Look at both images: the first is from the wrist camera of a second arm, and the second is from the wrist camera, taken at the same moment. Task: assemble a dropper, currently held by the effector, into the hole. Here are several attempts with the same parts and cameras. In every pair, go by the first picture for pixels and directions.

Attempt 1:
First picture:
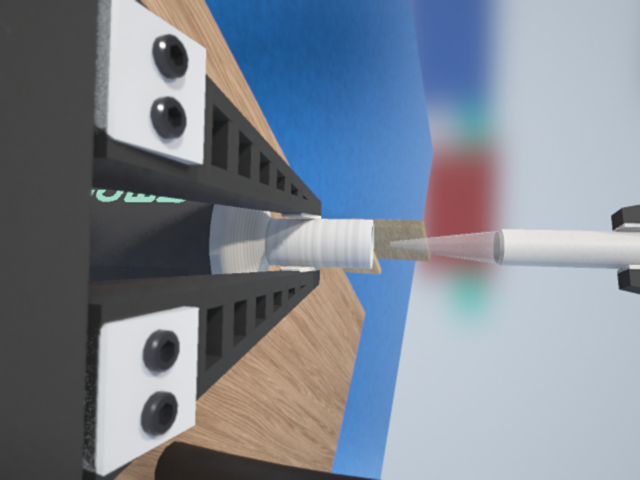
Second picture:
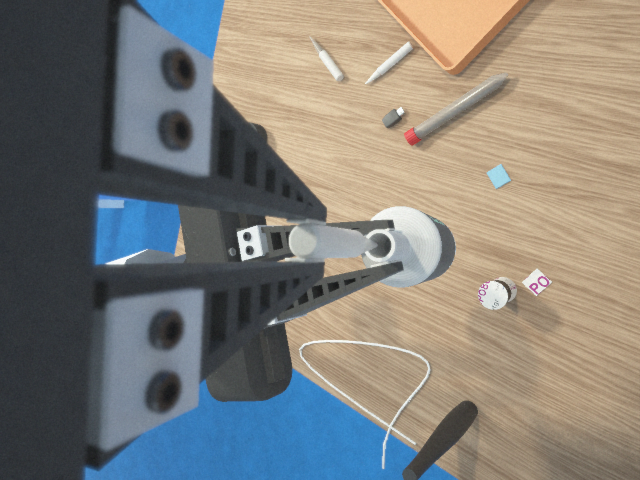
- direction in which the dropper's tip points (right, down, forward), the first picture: [-0.98, -0.02, 0.18]

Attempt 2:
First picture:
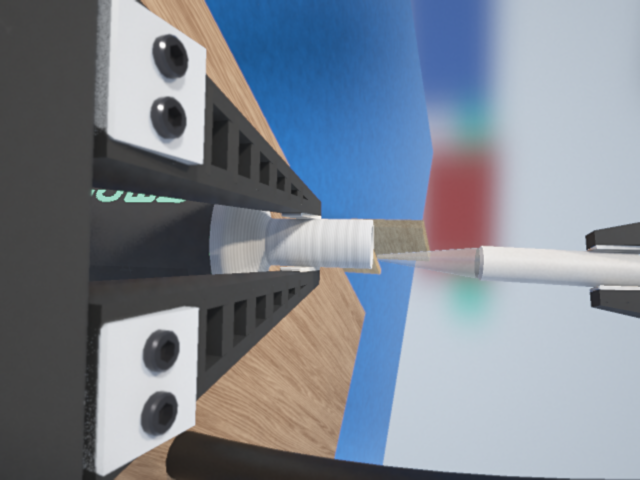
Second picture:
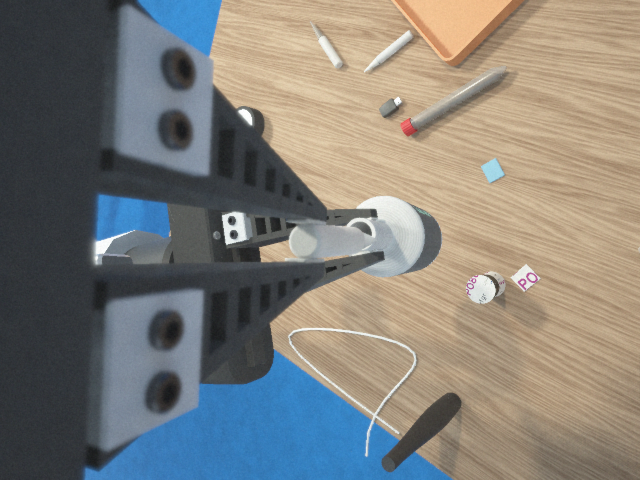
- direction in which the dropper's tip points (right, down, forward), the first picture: [-0.98, -0.05, 0.18]

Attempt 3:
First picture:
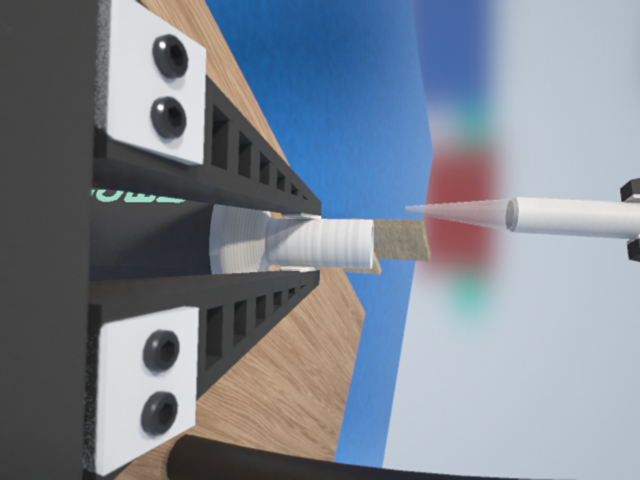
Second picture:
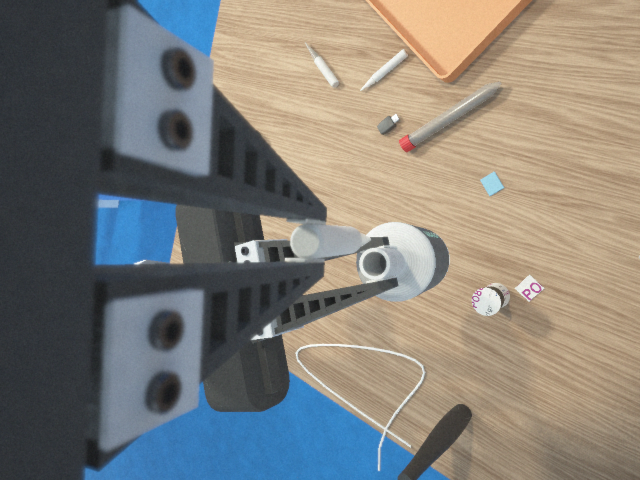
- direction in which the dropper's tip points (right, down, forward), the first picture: [-0.99, -0.06, 0.14]

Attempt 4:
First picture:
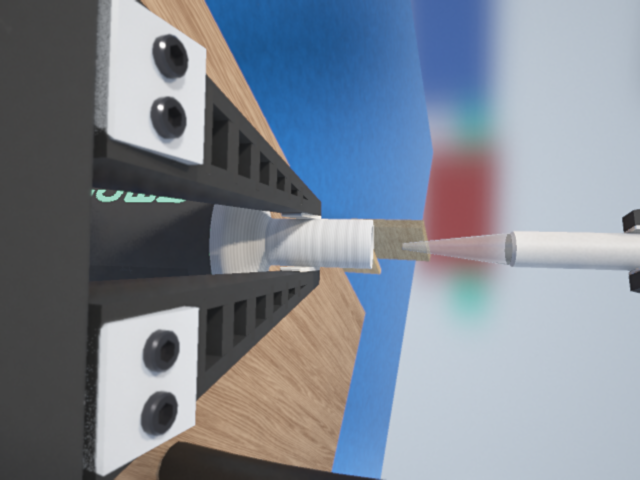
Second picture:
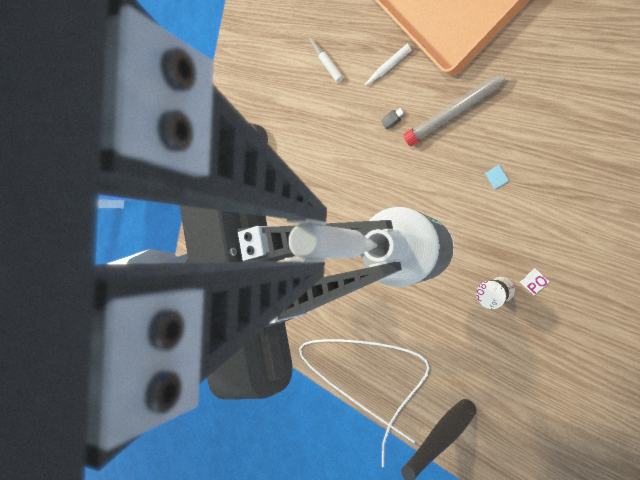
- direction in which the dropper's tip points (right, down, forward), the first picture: [-0.98, -0.02, 0.18]

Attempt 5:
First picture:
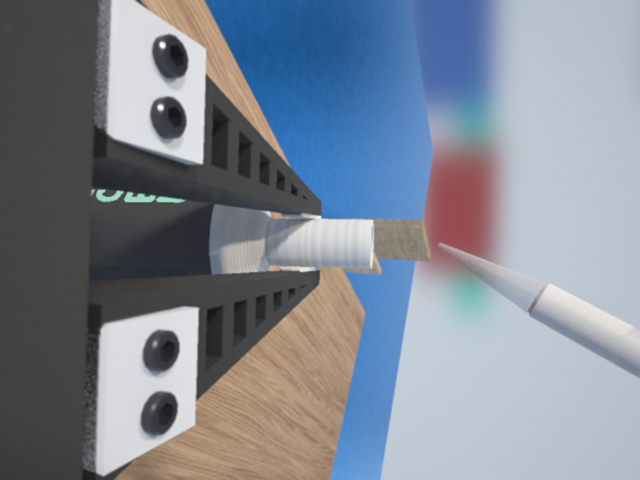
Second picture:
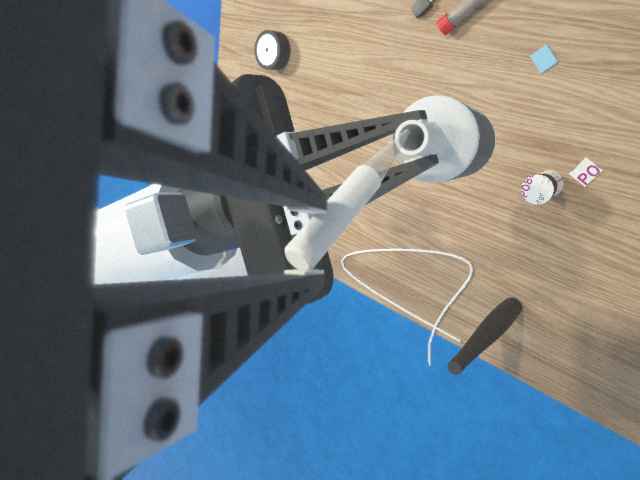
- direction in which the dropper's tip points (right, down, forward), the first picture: [-0.74, -0.47, 0.48]

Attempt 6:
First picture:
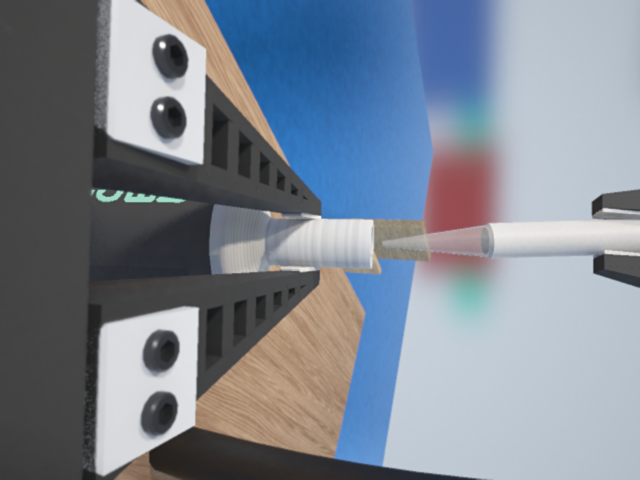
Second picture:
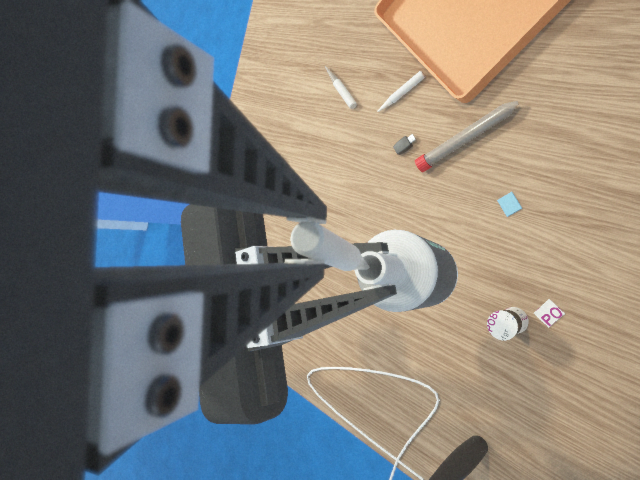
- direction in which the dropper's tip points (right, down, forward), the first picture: [-1.00, 0.03, 0.06]
